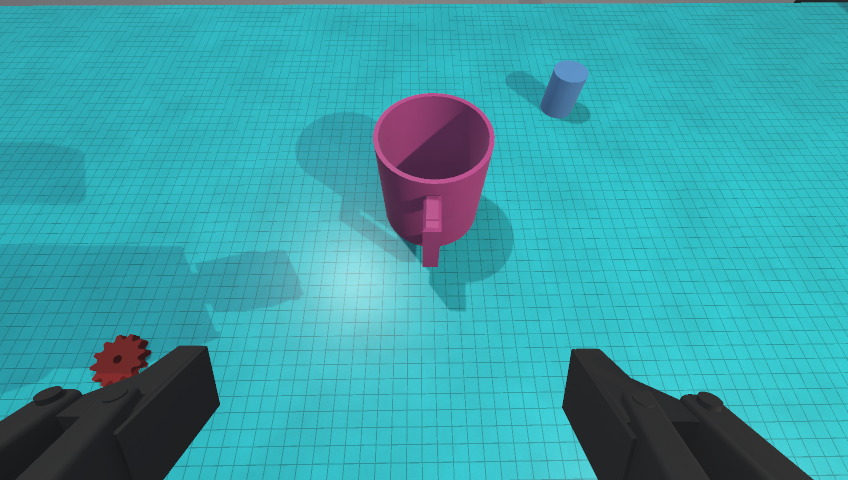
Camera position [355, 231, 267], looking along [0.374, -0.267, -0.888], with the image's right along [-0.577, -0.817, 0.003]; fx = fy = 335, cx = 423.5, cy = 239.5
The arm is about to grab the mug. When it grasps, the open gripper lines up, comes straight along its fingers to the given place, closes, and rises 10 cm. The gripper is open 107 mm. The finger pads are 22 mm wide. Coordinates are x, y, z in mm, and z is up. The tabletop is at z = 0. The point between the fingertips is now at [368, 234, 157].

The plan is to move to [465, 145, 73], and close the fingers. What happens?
It's held firmly, and lifts cleanly.

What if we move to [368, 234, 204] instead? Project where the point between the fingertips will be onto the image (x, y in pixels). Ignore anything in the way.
[367, 352]

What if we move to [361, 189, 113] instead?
[491, 339]
